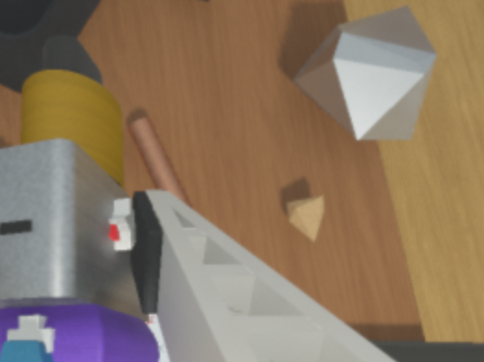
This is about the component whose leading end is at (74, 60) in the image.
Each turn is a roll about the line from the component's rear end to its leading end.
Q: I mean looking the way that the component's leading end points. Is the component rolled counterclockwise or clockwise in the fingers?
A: counterclockwise
